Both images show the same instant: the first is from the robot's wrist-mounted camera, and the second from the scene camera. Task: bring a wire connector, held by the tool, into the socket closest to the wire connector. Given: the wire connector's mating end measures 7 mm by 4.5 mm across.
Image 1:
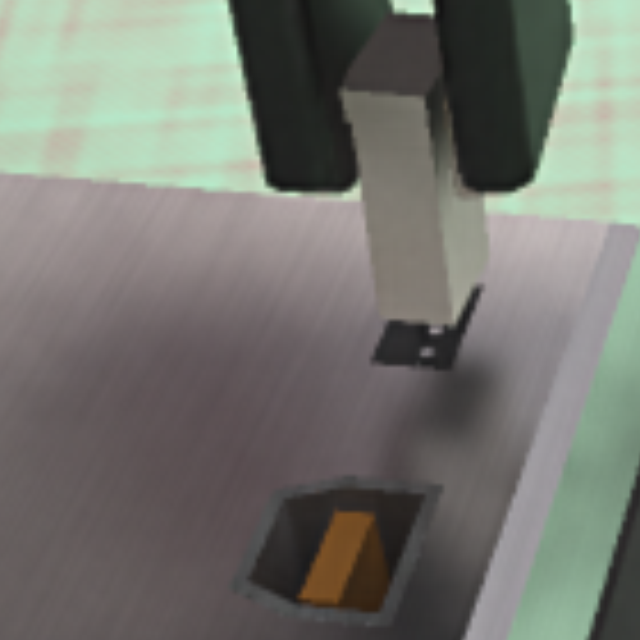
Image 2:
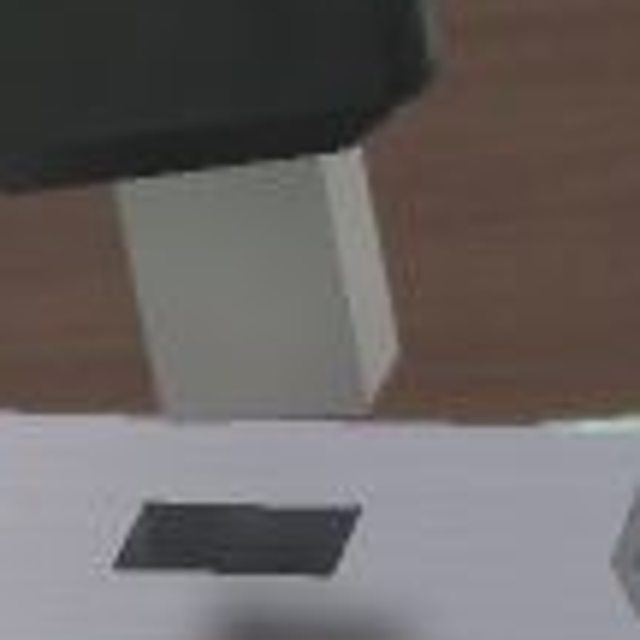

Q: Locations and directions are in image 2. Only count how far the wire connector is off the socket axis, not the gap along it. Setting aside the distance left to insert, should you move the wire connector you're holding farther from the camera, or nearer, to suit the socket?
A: Nearer
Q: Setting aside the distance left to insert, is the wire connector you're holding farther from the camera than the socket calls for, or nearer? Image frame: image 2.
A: Farther
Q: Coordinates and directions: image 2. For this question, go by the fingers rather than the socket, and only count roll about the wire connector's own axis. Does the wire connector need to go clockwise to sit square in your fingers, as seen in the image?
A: No
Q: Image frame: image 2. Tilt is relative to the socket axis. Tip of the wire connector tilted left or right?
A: Right
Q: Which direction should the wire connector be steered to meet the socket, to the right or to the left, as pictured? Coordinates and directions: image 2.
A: It should be steered to the left.
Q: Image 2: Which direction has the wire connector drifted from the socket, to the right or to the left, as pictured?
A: It has drifted to the right.
